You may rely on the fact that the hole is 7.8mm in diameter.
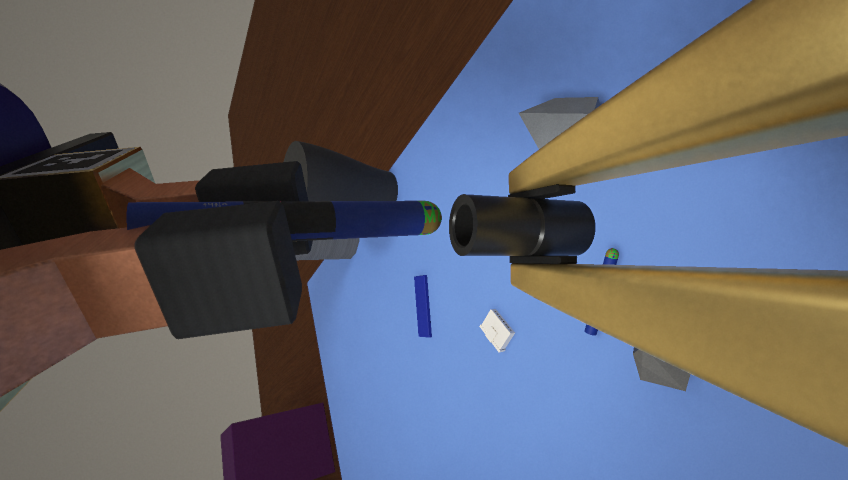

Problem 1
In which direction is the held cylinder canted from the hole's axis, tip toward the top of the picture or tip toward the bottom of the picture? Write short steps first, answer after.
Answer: Tip at (439, 217)
30 mm back along its center line: (275, 221)
If it were straight, that would be at (273, 211)
The difference has a component of 10.4 px toward the bottom of the picture
At about 6.19 px/mm, that's 10.4 / 6.19 = 1.7 mm
Its back end leans asin(1.7 / 30) = 3° that way, so its tip points toward the top of the picture
So: up
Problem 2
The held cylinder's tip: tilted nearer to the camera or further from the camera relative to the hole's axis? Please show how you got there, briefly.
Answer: If it were straight, the held cylinder would be seen about 66° from end-on
It's seen about 60° from end-on
Its back end leans 66 - 60 = 6° nearer to the camera, so its tip points further from the camera
So: further
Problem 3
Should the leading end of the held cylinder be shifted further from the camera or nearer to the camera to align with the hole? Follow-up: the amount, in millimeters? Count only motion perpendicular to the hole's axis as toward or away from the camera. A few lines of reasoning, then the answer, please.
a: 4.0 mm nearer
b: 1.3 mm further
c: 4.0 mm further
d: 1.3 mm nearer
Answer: Tip at (439, 217), hole at (462, 225)
Gap along the axis ≈ 2.9 mm
Pushed straight in, it lands at (452, 217)
Its miss has a component of 9.5 px further from the camera
Scale that way ≈ 2.35 px/mm
Offset = 9.5 / 2.35 = 4.0 mm
So: a
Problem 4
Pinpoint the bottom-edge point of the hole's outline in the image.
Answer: (461, 245)
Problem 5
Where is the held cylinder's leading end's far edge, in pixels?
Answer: (435, 217)
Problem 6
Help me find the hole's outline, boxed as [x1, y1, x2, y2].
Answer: [453, 204, 472, 245]
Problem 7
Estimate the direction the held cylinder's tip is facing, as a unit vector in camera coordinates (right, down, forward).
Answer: [0.89, -0.05, 0.46]
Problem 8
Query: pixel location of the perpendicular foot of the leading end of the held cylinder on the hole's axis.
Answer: (448, 224)
